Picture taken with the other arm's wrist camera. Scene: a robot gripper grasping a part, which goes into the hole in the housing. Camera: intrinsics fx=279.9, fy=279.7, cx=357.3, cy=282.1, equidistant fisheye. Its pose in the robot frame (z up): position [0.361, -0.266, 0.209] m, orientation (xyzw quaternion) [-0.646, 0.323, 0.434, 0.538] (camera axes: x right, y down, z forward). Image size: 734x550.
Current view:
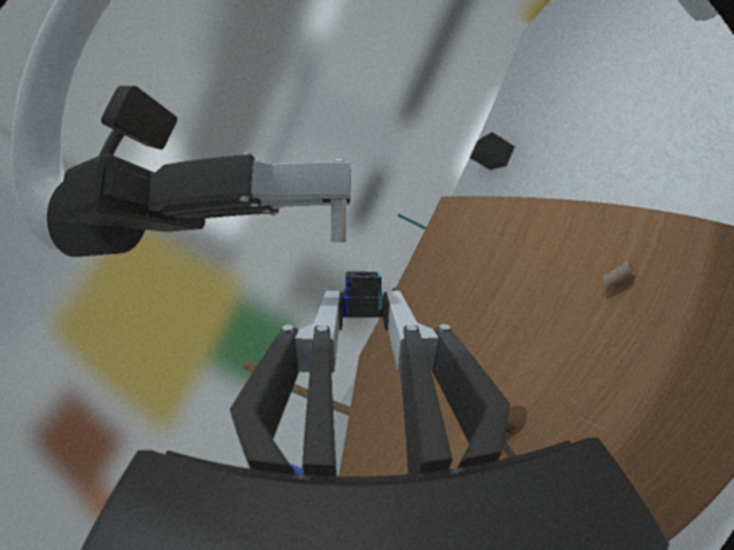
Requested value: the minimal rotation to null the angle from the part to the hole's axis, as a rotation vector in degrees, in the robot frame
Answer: [1, 0, -2]

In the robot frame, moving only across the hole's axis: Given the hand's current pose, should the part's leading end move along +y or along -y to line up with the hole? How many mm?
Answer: Hard to tell from this view: probably between 2 mm -y and 14 mm +y. I'd look again from closer, or from another side.

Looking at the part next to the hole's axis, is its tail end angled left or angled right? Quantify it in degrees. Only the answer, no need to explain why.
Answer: 0°

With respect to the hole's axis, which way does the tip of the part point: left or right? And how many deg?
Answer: 0°

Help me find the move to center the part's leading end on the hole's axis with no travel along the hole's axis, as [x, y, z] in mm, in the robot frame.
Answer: [5.7, 7.7, -12.7]

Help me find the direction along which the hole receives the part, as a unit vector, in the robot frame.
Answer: [-0.91, 0.00, -0.41]

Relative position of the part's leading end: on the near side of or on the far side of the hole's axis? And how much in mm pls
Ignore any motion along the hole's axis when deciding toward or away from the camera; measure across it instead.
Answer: Unclear from this view: somewhere between 11 mm to the near side and 5 mm to the far side. A closer look or another angle would help.

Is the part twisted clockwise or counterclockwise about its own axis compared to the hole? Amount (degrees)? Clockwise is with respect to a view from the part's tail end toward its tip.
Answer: Can't tell exactly from this view: probably between 28° clockwise and 7° counterclockwise. I'd look again from closer, or from another side.

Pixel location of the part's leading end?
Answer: [338, 242]

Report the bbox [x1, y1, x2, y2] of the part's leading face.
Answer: [332, 242, 344, 242]

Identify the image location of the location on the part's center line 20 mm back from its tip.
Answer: [338, 207]

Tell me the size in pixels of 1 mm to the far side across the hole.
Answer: 0.3

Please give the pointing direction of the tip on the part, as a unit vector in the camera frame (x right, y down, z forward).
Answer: [-0.01, 0.99, 0.17]

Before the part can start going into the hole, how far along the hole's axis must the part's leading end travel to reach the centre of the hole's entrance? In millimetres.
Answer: 20 mm

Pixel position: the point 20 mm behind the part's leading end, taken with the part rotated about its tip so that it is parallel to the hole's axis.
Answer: [338, 207]

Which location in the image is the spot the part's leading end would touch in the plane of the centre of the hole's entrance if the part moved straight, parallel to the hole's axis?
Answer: [338, 276]
